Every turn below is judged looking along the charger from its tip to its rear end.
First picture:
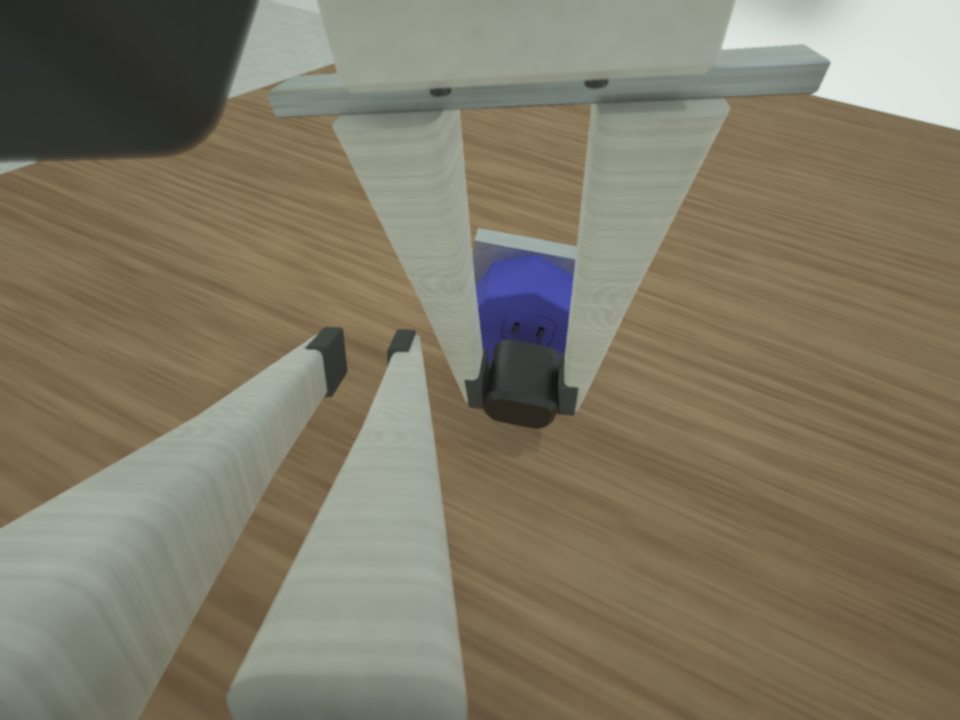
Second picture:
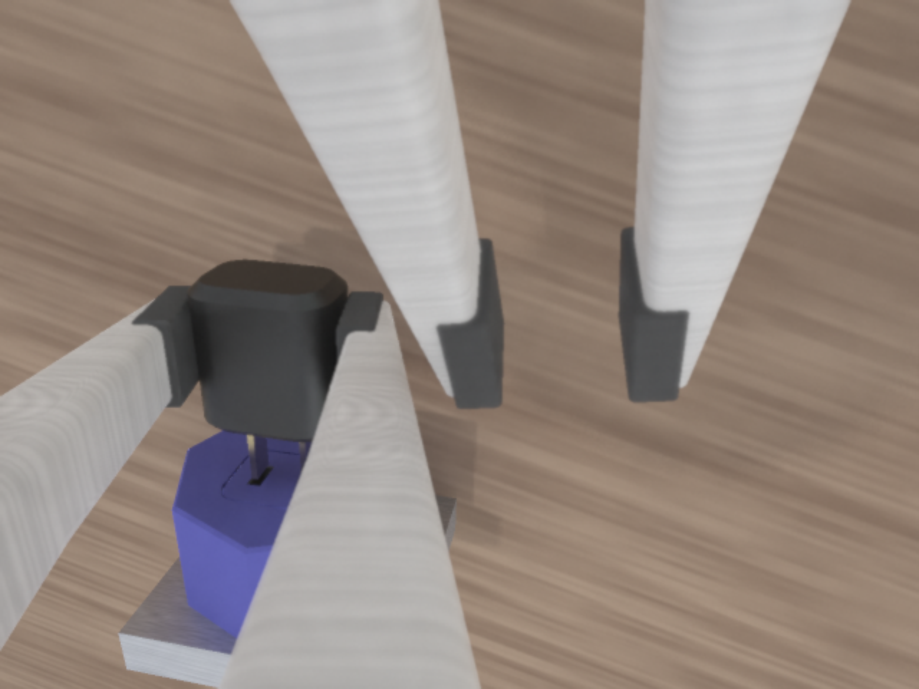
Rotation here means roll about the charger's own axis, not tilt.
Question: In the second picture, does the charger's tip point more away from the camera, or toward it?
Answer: away
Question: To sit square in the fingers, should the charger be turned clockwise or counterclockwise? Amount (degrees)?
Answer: clockwise, 11°
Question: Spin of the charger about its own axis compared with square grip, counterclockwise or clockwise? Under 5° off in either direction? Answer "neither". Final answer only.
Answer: counterclockwise
